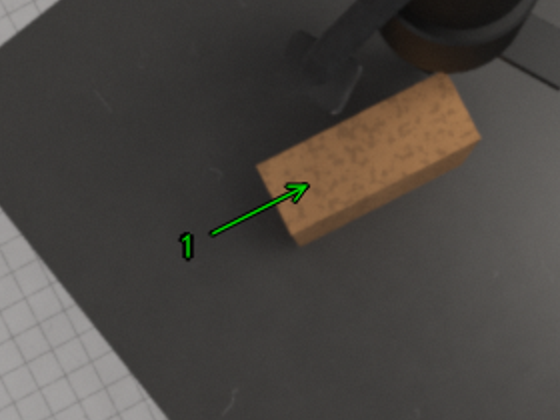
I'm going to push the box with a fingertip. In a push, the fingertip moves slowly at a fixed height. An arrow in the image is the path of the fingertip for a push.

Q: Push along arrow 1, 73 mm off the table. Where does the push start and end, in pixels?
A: From (212, 233) to (305, 186)

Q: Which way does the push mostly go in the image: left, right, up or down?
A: right

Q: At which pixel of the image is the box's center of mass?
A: (367, 165)

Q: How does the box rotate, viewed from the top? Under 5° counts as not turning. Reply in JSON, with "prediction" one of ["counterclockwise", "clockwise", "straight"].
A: {"prediction": "straight"}
